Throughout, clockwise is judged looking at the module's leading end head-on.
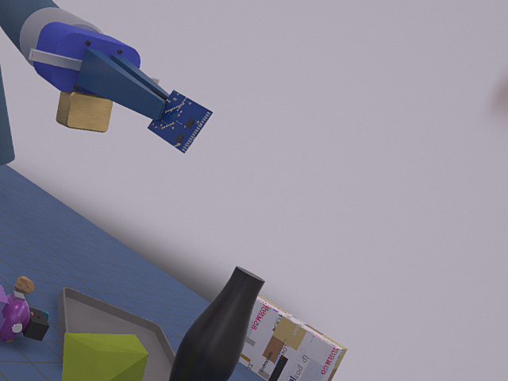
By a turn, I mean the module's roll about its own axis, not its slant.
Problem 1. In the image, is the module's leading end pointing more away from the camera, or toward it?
Toward

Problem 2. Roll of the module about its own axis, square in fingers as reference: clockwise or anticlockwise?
Clockwise

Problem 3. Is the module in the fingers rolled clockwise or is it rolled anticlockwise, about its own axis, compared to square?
Clockwise
